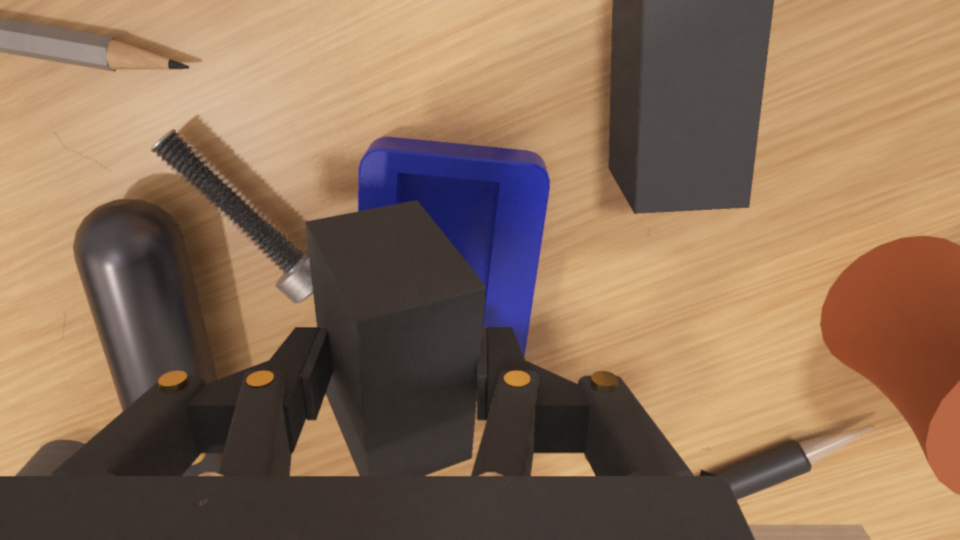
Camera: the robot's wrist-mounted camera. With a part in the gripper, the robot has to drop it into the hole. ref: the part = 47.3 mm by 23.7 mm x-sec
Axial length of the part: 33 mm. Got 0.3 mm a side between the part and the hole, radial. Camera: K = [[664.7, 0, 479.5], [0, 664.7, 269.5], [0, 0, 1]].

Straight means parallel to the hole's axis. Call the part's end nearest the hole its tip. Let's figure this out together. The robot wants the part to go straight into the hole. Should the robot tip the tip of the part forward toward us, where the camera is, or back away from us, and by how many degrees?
Back away from us, 4 degrees.
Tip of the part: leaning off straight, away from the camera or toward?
Toward
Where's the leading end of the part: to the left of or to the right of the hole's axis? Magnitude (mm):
left, 15 mm
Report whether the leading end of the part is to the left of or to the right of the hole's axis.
left
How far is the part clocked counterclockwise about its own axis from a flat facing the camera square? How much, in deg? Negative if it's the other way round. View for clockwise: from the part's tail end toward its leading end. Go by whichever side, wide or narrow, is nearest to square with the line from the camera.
-20
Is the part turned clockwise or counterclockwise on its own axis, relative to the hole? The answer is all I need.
counterclockwise
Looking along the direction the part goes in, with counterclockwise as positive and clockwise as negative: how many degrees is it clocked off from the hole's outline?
5°
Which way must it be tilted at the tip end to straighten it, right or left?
right
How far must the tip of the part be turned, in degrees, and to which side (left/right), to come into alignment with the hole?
29 degrees, right
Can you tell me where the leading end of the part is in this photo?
(367, 299)
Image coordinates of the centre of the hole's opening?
(441, 268)
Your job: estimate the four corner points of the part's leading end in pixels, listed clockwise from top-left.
(304, 220), (416, 199), (415, 361), (323, 388)
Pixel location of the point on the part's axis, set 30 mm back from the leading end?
(417, 389)
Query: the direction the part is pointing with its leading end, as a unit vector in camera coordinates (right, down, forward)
[-0.45, -0.55, 0.71]
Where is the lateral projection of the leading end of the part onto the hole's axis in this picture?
(436, 304)
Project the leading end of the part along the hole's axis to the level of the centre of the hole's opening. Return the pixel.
(379, 264)
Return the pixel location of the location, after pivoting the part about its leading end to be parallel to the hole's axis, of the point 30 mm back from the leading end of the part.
(340, 376)
